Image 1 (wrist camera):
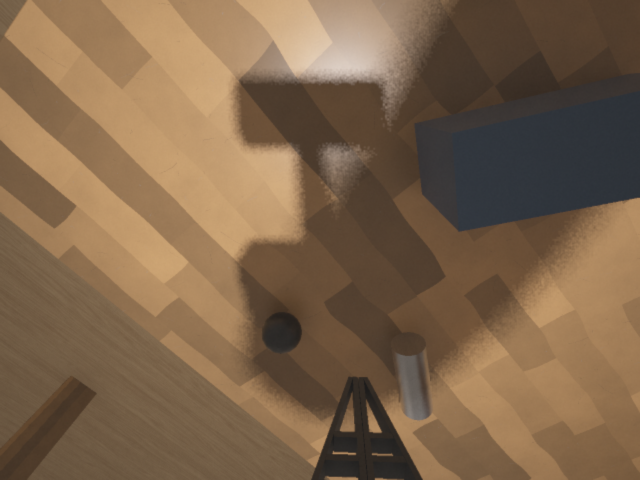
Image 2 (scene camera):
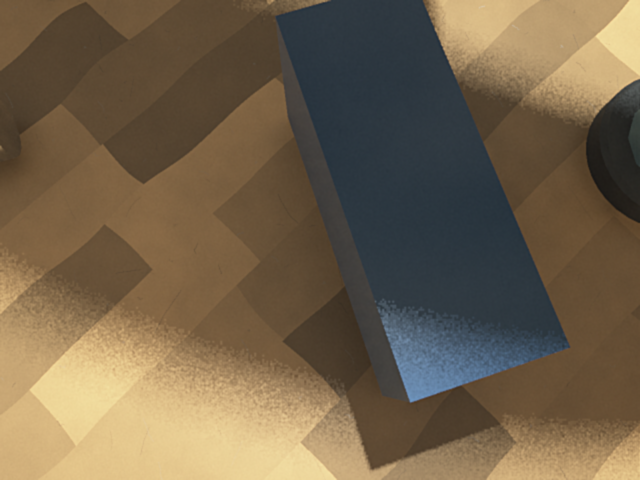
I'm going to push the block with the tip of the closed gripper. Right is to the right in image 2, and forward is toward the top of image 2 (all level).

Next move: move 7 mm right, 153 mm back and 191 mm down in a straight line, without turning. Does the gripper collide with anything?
No
